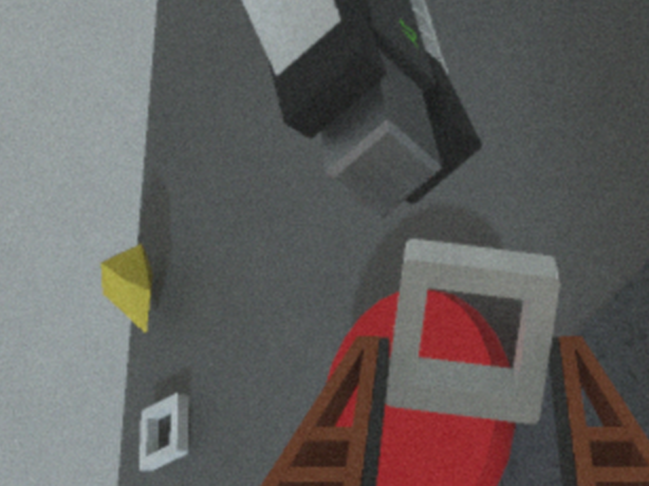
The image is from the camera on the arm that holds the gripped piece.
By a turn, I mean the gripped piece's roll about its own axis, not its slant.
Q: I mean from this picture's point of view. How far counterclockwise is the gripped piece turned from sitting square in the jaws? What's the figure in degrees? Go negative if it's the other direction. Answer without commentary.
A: -8
